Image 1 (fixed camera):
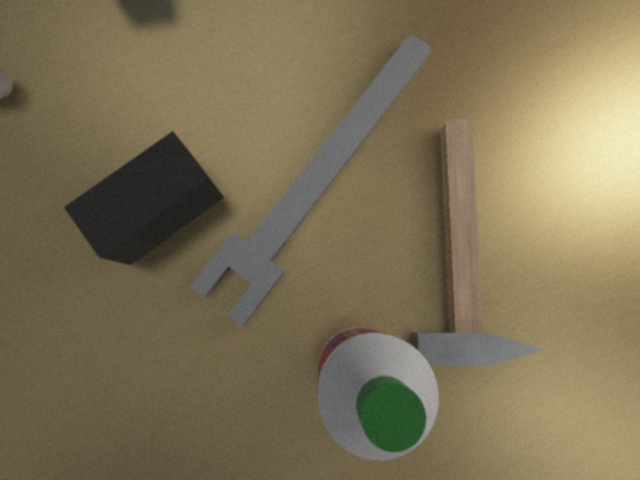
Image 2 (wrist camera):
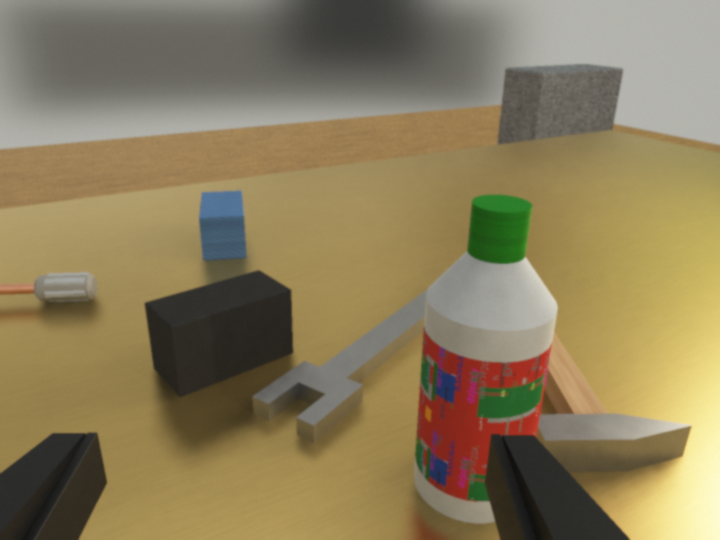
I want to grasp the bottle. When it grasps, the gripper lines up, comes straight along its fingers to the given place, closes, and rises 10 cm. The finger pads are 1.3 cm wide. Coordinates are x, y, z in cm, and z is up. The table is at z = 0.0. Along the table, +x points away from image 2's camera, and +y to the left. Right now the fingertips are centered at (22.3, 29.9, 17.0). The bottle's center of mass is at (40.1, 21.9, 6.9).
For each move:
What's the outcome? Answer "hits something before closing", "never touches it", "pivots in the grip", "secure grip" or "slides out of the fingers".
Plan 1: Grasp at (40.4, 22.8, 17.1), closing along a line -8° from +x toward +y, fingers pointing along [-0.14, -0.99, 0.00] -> slides out of the fingers
